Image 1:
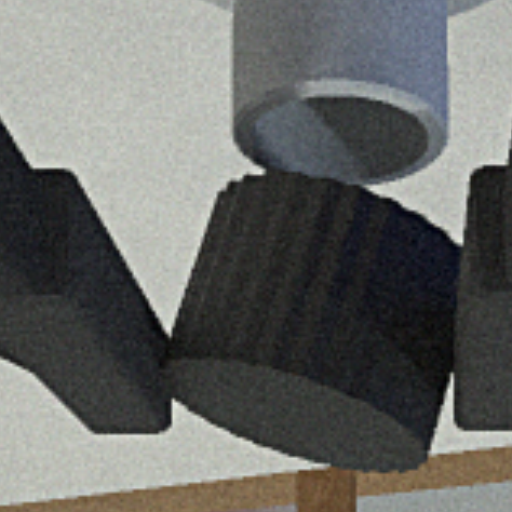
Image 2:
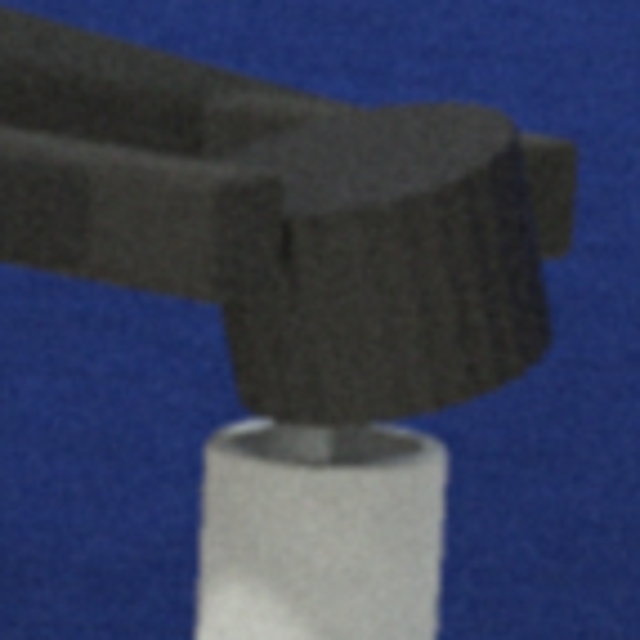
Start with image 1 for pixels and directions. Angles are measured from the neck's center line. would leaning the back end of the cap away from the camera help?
yes
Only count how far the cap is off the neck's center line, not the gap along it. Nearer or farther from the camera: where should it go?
nearer
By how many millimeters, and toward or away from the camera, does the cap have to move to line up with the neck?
7.1 mm toward the camera.
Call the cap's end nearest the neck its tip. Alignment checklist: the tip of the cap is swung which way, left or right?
right
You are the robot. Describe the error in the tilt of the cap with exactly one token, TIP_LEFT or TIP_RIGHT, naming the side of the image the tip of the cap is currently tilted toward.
TIP_RIGHT
